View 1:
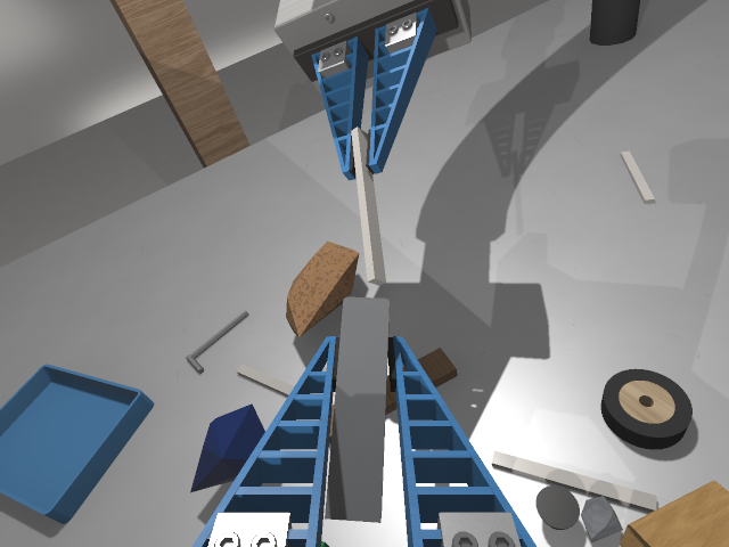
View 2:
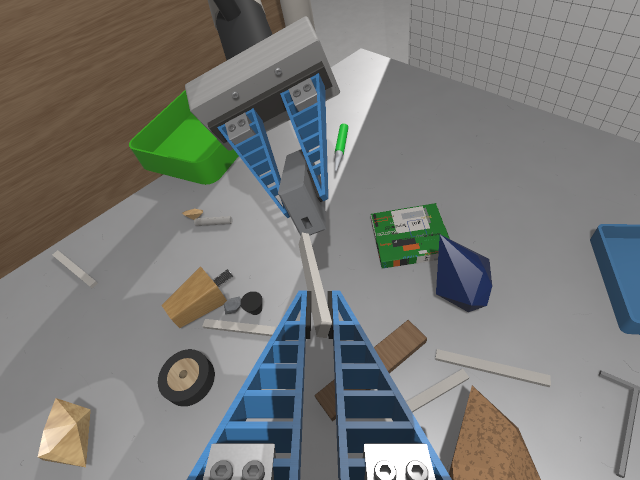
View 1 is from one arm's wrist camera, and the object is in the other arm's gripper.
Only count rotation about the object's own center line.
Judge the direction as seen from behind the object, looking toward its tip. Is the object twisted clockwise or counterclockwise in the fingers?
clockwise
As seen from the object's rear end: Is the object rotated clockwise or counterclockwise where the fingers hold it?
clockwise
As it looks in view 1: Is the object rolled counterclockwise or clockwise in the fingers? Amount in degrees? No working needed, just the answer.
counterclockwise, 15.4 degrees
